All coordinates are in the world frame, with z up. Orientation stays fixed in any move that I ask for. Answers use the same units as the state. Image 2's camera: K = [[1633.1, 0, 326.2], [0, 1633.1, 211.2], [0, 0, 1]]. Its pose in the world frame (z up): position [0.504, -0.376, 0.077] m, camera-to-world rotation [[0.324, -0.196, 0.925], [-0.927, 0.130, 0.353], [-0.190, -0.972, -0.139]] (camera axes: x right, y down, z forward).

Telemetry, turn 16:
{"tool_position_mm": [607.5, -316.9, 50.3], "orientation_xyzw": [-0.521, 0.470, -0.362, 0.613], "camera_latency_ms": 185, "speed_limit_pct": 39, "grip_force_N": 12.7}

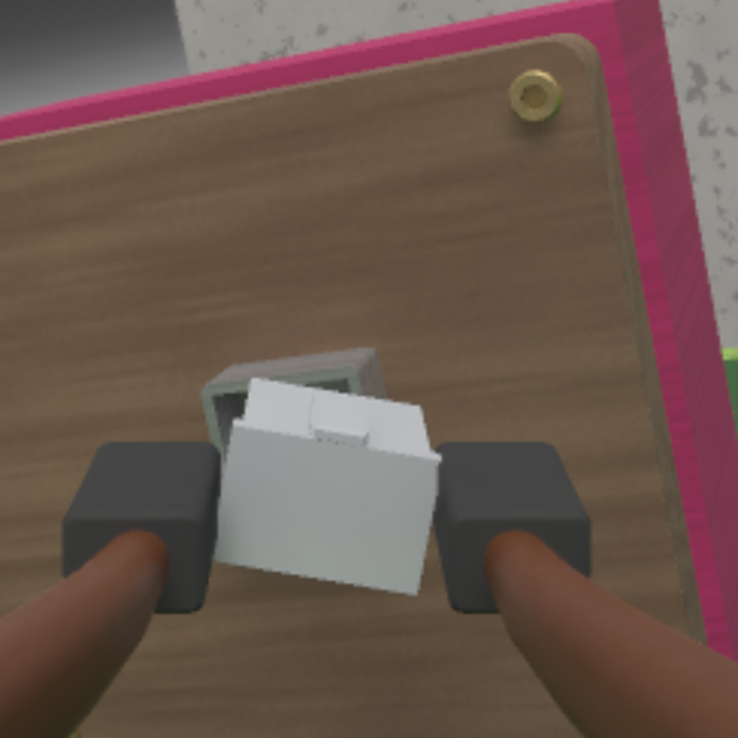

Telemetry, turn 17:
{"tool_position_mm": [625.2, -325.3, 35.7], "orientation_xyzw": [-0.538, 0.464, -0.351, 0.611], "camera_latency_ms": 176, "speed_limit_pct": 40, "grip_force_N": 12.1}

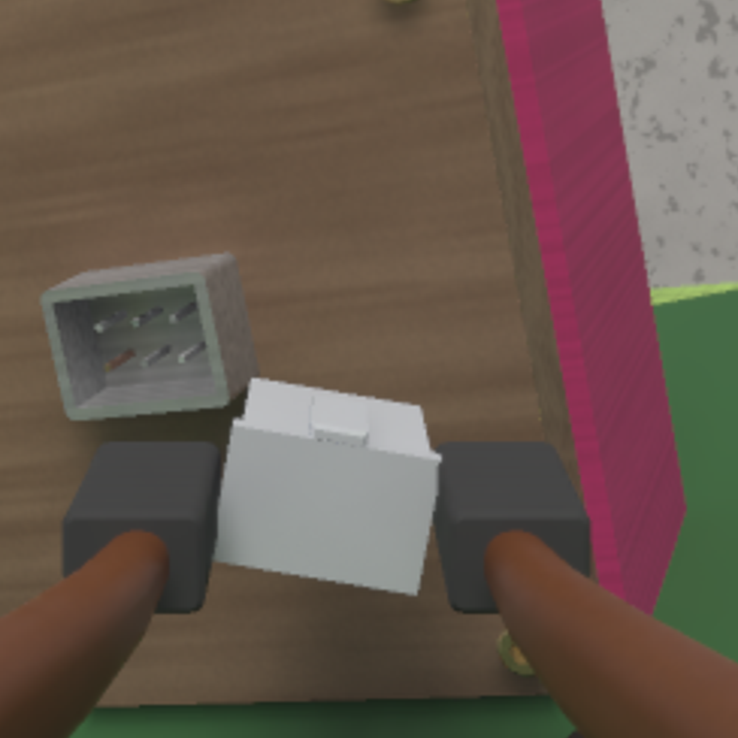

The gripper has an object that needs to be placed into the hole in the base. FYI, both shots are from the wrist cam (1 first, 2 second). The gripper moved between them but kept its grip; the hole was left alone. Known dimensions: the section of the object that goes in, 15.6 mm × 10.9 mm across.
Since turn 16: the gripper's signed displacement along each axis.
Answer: [17.7, -8.4, -14.6]
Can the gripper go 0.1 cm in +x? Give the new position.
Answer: [626.2, -325.3, 35.7]
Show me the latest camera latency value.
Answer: 176 ms
